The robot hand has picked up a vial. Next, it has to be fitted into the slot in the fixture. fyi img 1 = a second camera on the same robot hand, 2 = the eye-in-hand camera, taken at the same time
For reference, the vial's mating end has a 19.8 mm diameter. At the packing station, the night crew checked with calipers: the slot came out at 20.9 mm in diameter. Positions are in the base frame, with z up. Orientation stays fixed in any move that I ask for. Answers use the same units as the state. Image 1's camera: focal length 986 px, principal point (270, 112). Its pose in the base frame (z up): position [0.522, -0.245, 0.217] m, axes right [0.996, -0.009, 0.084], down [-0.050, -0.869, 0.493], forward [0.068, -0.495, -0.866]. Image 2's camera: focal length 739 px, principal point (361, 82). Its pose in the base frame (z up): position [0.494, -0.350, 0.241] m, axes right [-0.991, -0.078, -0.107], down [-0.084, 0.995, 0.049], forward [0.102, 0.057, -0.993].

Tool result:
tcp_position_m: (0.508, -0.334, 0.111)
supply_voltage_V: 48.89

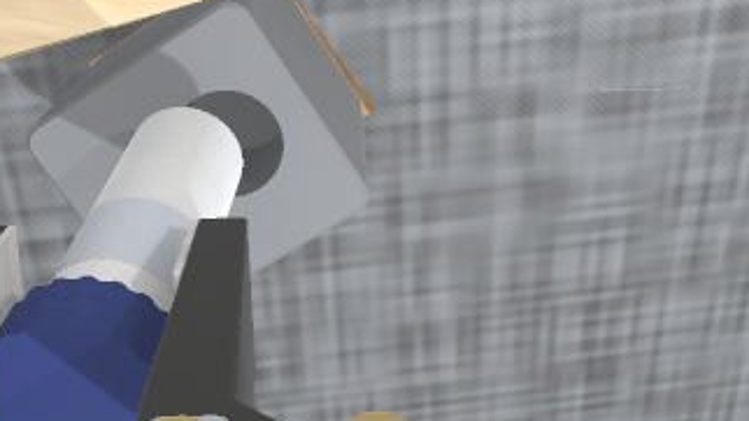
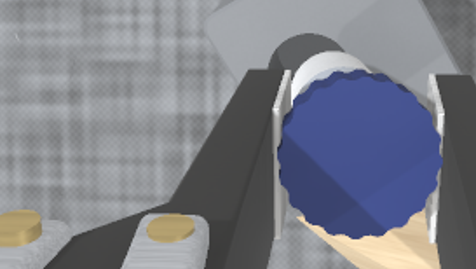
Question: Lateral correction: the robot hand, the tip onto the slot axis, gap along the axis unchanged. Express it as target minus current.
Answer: (0.006, -0.001, 0.001)
